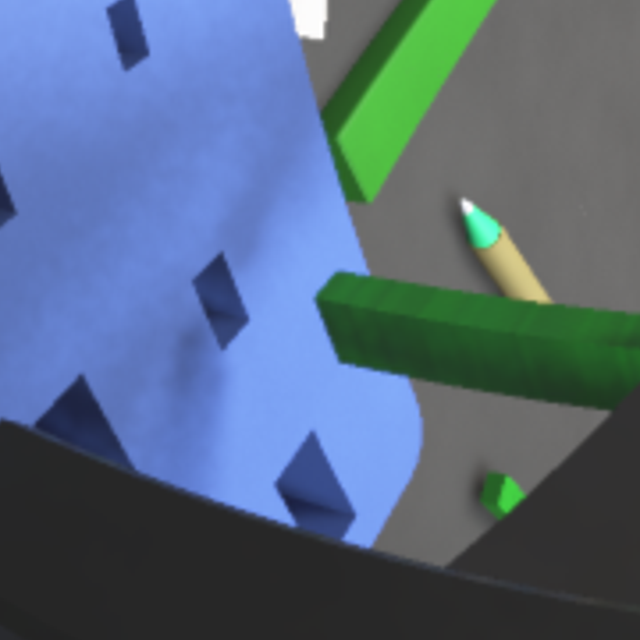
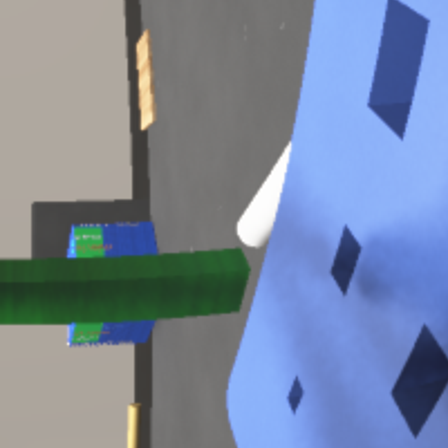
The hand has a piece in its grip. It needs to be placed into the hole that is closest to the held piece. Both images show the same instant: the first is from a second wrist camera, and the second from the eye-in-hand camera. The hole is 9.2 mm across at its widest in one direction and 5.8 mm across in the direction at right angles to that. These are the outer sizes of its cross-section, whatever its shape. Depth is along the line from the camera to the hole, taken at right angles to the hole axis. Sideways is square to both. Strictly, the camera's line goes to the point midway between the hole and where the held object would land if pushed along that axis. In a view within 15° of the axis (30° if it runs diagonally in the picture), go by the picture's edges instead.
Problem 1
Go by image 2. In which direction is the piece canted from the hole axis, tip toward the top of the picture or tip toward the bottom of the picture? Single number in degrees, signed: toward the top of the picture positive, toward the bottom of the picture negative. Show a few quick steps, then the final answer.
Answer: Tip at (240, 280)
30 mm back along its center line: (19, 292)
If it were straight, that would be at (19, 292)
The difference has a component of 0.3 px toward the top of the picture
At about 7.39 px/mm, that's 0.3 / 7.39 = 0.0 mm
Its rear end leans asin(0.0 / 30) = 0° that way
Answer: 0

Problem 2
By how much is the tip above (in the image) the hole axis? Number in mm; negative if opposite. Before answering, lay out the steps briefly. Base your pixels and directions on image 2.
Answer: Tip at (240, 280), hole at (345, 260)
Gap along the axis ≈ 15.9 mm
Pushed straight in, it lands at (342, 266)
Its miss has a component of 5.6 px toward the bottom of the picture
Scale that way ≈ 6.82 px/mm
Offset = 5.6 / 6.82 = 0.8 mm
Answer: -0.8
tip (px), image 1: (337, 316)
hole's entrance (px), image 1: (221, 301)
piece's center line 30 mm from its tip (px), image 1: (620, 362)
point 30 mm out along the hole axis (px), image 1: (463, 351)
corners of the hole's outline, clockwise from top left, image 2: (345, 223), (361, 247), (344, 297), (330, 272)
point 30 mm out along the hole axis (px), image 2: (141, 282)
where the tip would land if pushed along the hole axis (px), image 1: (218, 289)
